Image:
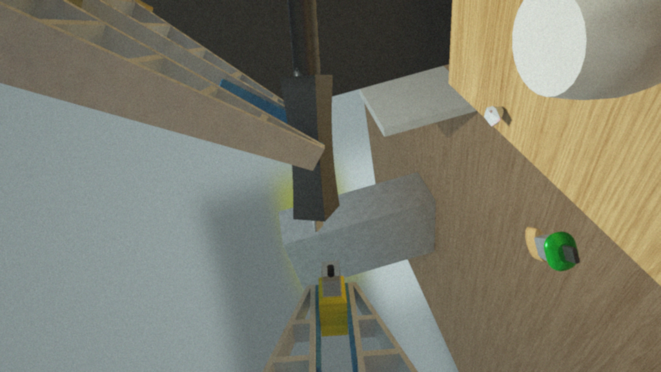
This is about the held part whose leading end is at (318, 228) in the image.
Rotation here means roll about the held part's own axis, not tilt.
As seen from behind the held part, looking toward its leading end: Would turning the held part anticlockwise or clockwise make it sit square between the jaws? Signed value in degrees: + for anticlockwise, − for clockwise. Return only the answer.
21
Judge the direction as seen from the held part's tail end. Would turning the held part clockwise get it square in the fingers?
No
